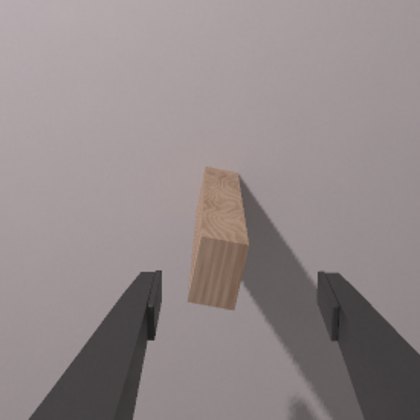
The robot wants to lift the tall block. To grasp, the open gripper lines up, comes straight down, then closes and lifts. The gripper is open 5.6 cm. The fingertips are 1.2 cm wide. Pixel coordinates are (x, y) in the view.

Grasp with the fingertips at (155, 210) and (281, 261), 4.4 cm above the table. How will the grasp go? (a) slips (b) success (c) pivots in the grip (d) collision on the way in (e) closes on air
b
